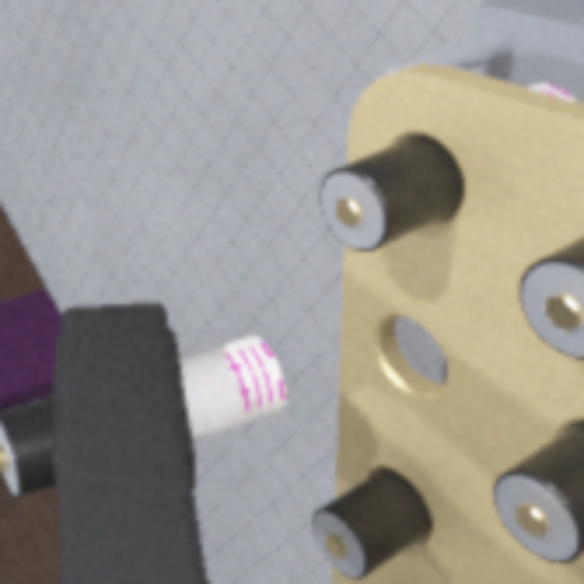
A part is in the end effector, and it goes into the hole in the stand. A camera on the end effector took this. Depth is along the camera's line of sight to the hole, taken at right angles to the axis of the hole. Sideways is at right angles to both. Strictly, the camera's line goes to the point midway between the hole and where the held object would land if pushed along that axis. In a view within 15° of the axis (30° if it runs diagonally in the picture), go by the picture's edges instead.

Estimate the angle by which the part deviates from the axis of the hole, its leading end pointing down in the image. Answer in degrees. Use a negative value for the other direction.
9

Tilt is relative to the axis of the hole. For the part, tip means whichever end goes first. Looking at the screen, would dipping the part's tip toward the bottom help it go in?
No

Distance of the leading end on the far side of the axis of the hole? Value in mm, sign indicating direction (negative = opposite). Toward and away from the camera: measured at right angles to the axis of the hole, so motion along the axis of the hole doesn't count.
7.7

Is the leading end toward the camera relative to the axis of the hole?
no

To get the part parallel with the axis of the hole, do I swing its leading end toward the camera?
no

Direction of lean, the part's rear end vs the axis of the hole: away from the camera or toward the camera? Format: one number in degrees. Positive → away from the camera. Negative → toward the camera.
8
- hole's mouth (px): (409, 356)
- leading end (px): (265, 374)
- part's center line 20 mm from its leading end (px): (165, 405)
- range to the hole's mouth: 19.5 cm
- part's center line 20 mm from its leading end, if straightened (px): (178, 419)
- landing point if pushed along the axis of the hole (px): (358, 325)
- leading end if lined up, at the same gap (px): (314, 409)
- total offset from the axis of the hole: 12.0 mm
